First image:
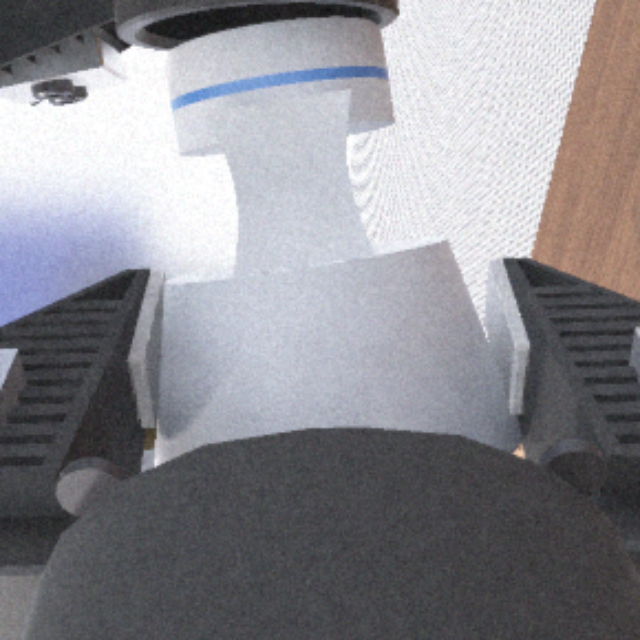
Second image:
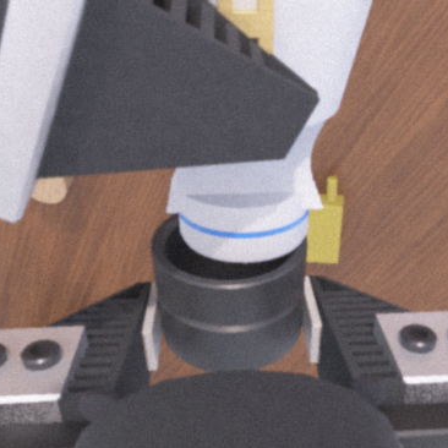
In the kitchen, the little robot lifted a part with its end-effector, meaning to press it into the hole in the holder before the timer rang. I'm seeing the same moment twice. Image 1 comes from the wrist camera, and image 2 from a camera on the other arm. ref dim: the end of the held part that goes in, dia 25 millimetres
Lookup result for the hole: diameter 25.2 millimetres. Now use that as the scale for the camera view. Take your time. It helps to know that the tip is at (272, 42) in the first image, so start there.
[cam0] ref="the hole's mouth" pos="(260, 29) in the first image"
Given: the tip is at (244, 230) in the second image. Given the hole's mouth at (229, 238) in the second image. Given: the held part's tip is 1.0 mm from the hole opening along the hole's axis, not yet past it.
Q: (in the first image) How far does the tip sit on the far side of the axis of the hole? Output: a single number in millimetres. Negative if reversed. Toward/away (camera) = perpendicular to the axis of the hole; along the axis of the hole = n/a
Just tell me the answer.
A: 3.0
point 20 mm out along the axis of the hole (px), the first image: (277, 211)
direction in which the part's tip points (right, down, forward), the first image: [-0.15, -0.98, -0.11]
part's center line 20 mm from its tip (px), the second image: (242, 130)
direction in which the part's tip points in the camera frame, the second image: [0.00, 0.82, 0.58]
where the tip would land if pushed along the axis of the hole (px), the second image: (244, 234)
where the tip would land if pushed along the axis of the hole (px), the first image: (271, 33)
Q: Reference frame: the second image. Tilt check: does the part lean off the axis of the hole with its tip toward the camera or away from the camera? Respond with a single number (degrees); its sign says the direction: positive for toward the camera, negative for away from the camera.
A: 4
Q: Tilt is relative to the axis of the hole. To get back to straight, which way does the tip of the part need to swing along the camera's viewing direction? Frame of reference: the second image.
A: Away from the camera
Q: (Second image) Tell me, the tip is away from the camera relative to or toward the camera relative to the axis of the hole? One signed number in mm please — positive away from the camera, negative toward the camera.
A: 1.1
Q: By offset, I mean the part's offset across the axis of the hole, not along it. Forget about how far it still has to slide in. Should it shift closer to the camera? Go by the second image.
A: Yes
